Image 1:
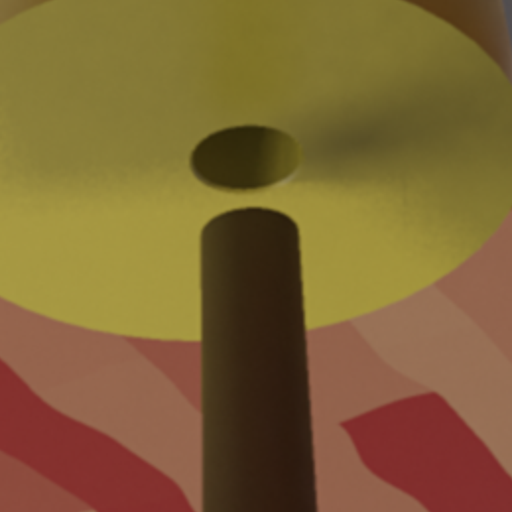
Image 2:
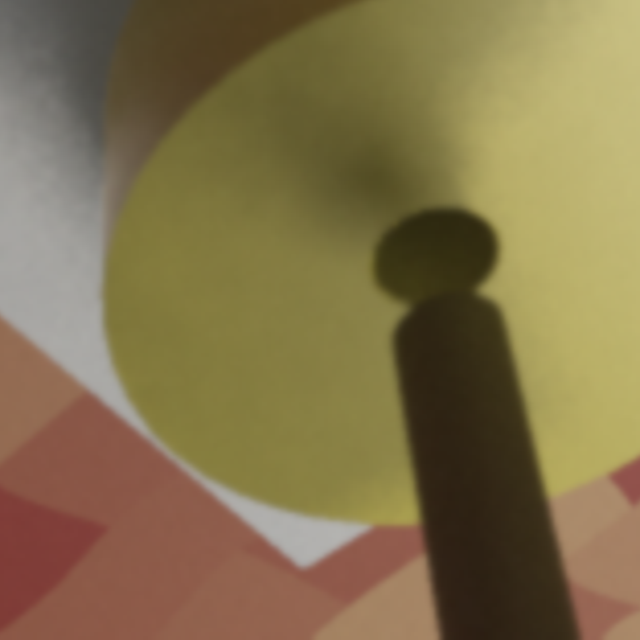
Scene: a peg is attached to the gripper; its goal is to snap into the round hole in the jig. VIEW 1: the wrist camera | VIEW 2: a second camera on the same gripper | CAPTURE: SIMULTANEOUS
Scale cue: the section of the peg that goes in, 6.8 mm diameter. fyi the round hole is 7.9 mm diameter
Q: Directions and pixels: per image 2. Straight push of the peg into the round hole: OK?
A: Yes. It's lined up and straight, so guide it straight in.
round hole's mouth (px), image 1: (247, 160)
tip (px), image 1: (249, 235)
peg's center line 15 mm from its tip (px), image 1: (257, 452)
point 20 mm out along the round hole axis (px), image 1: (255, 434)
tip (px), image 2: (449, 334)
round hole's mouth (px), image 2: (435, 258)
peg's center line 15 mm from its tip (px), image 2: (492, 552)
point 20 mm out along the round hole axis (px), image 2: (491, 533)
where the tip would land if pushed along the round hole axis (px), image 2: (433, 259)
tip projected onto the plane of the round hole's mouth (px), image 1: (247, 159)

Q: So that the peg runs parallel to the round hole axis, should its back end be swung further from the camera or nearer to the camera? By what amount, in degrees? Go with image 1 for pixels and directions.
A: 0°
